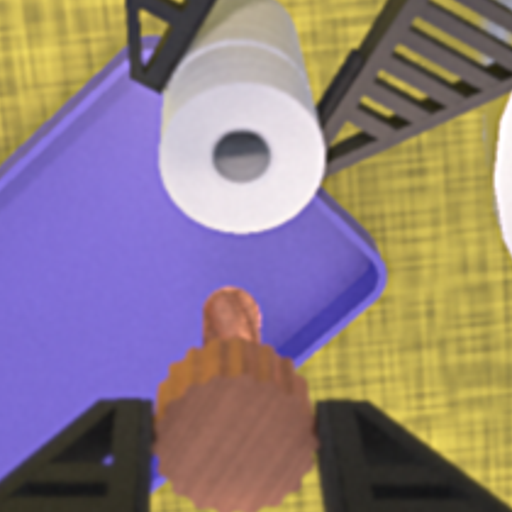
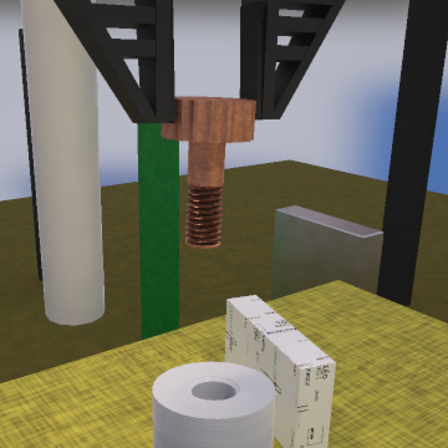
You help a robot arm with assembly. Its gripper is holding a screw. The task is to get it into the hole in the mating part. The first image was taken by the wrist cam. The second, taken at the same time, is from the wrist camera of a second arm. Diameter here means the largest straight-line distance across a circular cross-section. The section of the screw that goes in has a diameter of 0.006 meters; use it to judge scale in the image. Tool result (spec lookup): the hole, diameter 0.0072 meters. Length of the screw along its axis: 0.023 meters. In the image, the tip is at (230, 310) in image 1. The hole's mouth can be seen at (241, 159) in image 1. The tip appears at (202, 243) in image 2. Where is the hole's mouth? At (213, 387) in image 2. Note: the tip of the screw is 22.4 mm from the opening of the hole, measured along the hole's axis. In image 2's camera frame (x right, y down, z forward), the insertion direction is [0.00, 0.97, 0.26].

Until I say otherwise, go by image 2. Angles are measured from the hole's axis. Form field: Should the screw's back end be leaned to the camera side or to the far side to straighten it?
The back end should be leaned 1.9° to the far side.

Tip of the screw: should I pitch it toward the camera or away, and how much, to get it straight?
Toward, 1.9°

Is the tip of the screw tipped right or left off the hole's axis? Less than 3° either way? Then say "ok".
ok

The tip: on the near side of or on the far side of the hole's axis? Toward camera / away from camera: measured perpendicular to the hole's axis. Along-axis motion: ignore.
far side

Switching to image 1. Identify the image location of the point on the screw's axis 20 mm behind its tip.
(233, 425)

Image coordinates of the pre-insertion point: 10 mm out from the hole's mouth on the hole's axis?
(245, 197)

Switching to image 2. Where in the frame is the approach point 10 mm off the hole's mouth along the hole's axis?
(214, 330)

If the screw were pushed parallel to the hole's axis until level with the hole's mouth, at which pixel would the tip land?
(201, 369)

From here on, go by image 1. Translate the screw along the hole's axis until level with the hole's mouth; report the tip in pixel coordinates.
(225, 209)

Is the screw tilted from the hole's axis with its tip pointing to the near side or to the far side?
far side

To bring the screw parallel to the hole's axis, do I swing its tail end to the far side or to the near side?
far side
